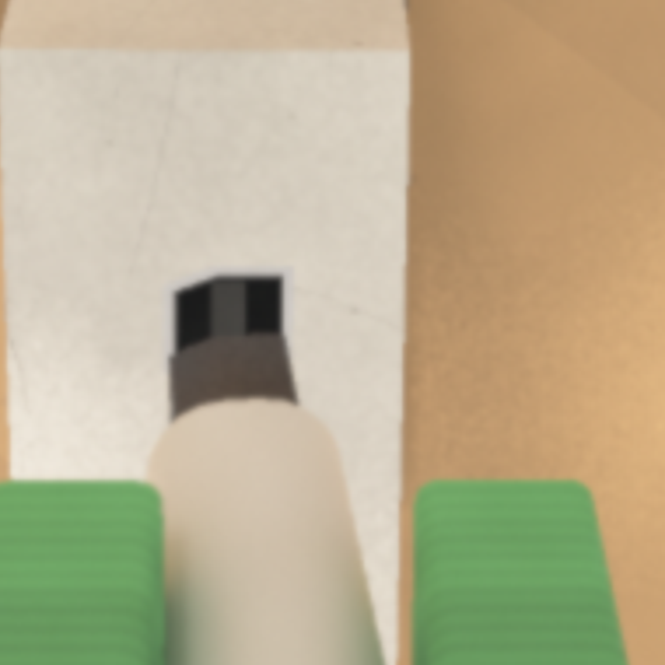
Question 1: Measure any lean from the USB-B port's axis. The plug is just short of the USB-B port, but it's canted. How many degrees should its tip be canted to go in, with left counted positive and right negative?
-6°
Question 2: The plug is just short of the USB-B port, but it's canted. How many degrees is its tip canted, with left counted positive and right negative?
+6°
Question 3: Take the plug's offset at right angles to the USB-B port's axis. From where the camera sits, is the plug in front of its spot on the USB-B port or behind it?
in front
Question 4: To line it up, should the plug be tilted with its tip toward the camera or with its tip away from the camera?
Tilt it 2° with its tip away from the camera.
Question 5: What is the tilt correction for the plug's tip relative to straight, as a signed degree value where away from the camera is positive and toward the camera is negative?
+2°
